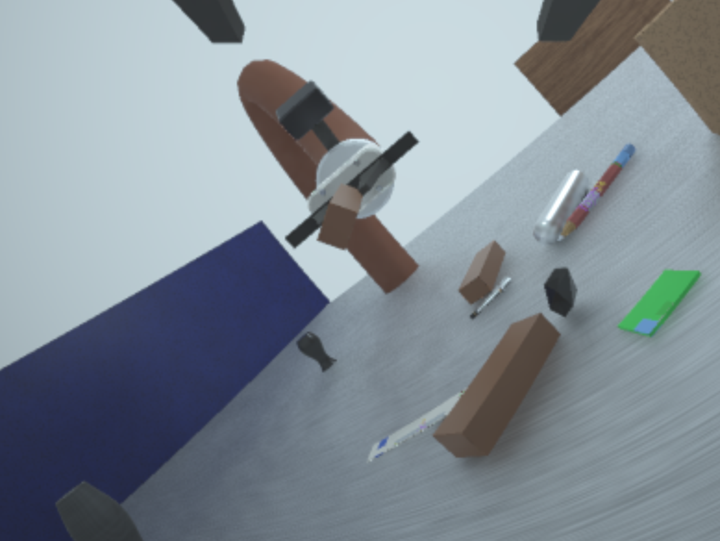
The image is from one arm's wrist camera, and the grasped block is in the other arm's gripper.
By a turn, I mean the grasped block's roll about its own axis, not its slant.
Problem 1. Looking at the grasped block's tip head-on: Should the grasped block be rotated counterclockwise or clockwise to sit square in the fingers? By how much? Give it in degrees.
Clockwise, 29°
